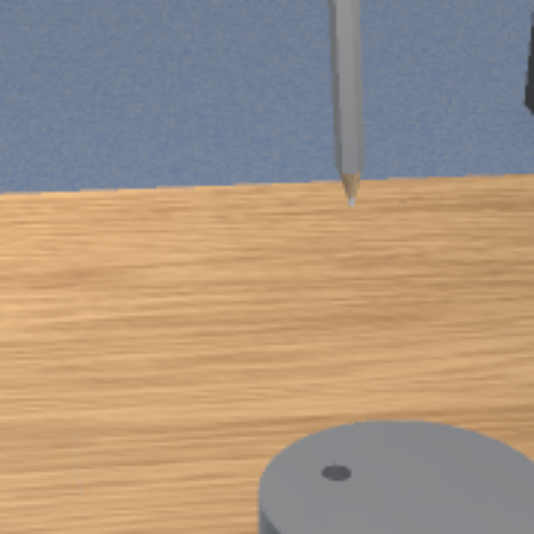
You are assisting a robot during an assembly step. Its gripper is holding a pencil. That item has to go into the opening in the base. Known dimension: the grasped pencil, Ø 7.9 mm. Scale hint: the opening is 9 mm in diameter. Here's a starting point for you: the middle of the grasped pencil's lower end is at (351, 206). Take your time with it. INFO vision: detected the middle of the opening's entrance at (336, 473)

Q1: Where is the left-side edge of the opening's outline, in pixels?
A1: (321, 472)
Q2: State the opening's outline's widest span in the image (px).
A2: 30 px
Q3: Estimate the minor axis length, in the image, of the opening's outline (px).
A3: 15 px
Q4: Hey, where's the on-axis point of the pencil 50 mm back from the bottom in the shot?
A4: (345, 37)
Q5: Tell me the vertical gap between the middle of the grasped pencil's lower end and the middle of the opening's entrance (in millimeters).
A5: 84 mm
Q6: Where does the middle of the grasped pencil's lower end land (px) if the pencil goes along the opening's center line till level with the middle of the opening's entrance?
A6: (339, 471)
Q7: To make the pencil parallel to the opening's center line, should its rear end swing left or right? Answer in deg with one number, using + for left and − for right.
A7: -4
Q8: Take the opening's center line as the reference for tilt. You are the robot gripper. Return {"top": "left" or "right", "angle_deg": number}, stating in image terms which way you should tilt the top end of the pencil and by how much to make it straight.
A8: {"top": "right", "angle_deg": 4}
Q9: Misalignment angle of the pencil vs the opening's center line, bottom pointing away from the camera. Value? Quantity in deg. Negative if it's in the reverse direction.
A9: +11
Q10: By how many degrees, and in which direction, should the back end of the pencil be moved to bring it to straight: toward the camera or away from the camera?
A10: 11°, away from the camera
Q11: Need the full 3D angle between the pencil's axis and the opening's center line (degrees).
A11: 12°
